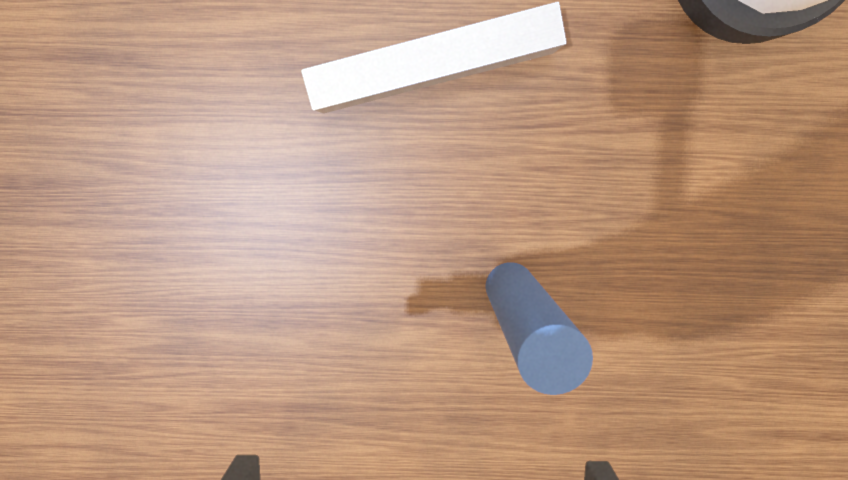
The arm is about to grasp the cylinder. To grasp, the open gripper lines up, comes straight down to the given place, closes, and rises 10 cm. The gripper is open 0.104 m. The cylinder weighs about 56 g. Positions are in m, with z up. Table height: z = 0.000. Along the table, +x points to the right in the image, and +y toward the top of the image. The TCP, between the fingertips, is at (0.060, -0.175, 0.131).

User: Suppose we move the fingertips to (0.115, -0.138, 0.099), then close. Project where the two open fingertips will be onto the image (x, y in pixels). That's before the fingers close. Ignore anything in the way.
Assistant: (431, 323) and (710, 327)

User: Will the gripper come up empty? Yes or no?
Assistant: Yes

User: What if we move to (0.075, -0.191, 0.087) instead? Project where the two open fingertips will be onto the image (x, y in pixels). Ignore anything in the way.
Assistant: (336, 432) and (584, 436)

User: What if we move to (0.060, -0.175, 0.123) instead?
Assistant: (268, 454) and (576, 459)

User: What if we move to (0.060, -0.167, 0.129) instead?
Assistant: (260, 443) and (583, 449)
